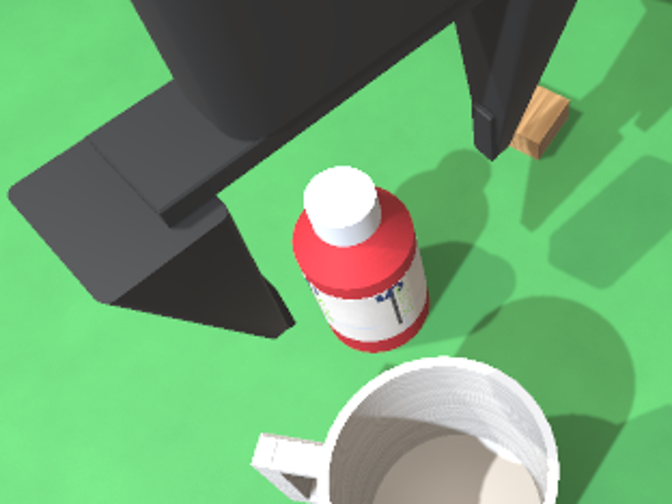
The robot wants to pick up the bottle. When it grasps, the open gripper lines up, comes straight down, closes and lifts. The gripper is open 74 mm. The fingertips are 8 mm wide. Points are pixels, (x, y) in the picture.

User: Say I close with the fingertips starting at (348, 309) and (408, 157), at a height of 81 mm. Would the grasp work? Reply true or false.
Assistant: false
